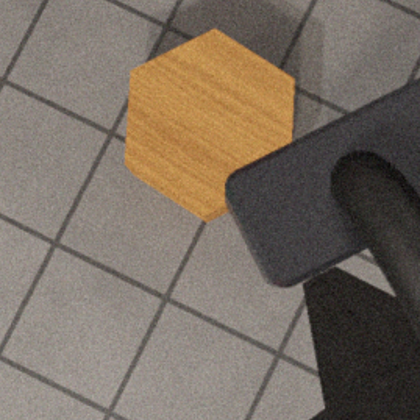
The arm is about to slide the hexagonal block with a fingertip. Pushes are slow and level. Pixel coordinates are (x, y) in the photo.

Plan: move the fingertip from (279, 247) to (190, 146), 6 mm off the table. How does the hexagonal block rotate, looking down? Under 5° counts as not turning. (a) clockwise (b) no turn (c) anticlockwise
a
